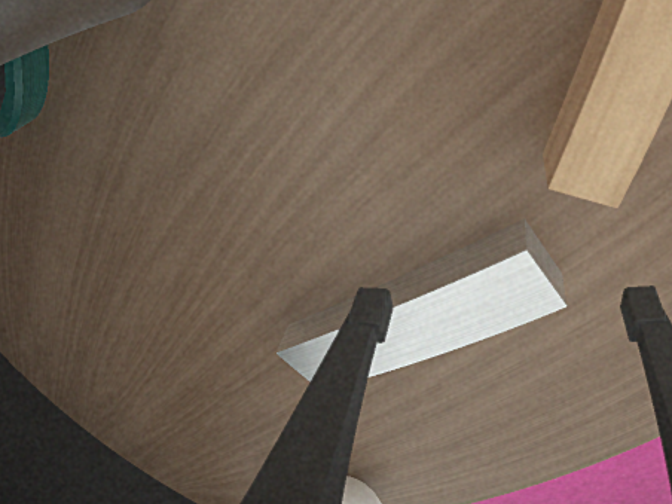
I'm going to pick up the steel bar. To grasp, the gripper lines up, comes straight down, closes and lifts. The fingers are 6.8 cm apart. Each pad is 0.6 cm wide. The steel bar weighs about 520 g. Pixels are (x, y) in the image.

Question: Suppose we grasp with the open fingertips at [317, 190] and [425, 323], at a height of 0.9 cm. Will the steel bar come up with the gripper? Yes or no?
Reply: No
